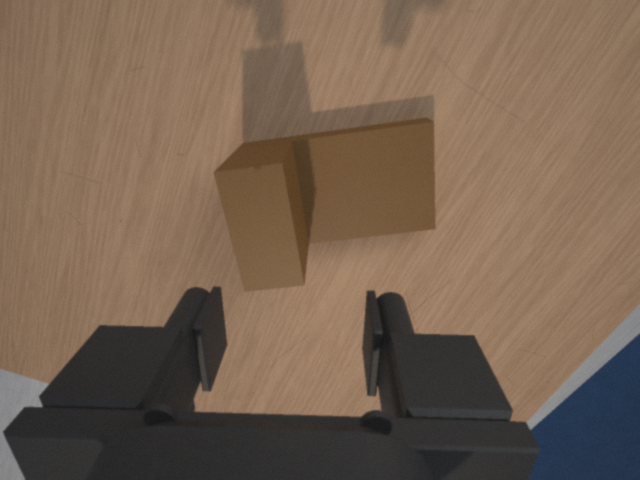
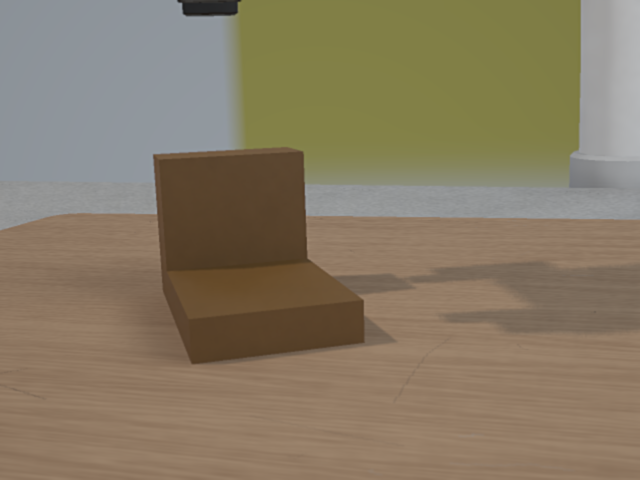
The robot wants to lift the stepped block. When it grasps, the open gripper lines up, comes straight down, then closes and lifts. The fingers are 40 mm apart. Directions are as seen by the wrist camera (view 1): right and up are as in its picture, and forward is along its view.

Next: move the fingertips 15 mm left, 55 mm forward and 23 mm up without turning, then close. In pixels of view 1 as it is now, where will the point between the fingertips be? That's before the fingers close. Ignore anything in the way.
(268, 239)

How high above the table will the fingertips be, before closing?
48 mm

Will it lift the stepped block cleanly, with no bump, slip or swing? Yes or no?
Yes

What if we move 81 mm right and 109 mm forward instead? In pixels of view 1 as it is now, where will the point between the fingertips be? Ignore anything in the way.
(450, 279)

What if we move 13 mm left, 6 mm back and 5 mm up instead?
(245, 304)
